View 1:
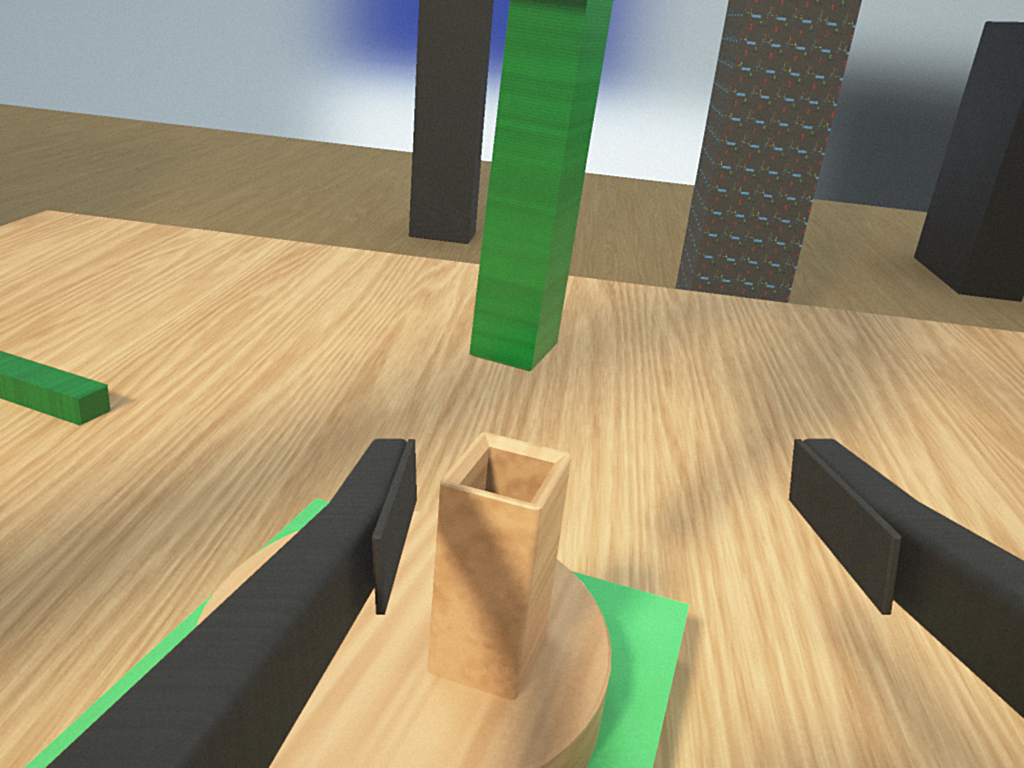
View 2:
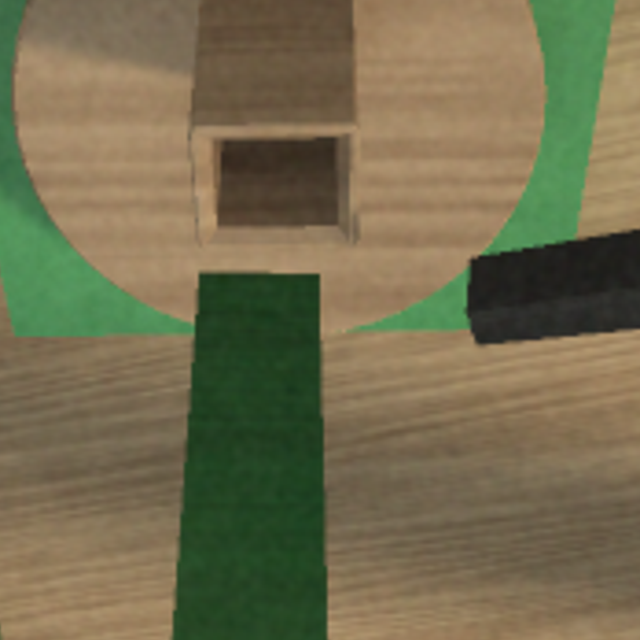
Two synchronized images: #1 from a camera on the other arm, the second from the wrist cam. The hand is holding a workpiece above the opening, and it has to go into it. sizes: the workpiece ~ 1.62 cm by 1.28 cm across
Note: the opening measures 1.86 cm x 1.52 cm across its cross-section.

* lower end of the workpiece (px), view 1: [514, 350]
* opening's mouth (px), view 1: [508, 466]
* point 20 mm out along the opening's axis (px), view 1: [518, 379]
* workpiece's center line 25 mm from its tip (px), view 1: [531, 227]
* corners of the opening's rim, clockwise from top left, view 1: [490, 439], [555, 455], [529, 497], [458, 478]
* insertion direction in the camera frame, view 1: [-0.09, 0.91, 0.41]
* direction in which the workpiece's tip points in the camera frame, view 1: [-0.13, 0.90, 0.42]
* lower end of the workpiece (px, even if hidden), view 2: [259, 309]
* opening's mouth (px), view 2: [275, 190]
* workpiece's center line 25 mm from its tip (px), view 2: [256, 431]
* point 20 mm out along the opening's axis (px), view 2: [274, 274]
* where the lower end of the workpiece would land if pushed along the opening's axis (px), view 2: [262, 202]
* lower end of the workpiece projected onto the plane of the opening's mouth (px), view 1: [502, 460]
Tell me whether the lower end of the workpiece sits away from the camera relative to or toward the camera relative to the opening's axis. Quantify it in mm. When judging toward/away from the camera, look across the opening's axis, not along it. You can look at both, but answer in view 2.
away, 2.1 mm
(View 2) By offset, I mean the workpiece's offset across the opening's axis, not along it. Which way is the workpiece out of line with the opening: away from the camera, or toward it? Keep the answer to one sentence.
It is out of line away from the camera.
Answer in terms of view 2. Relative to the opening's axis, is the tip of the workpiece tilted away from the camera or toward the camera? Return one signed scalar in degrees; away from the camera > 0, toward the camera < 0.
2.0
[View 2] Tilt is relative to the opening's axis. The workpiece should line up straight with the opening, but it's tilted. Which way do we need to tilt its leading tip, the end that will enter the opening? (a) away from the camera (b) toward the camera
b
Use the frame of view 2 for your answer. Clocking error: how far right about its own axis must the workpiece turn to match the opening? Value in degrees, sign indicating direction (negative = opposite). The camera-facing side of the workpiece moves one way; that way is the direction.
-1.6
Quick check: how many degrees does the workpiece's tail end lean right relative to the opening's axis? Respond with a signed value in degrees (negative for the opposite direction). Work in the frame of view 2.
0.0
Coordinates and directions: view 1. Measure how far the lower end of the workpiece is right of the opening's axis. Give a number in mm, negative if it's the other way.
-1.4
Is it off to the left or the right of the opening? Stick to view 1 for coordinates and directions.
left
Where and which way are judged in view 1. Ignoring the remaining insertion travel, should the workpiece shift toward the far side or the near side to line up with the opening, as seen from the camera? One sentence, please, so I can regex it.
It should shift toward the near side.
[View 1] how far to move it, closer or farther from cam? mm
closer, 2.6 mm
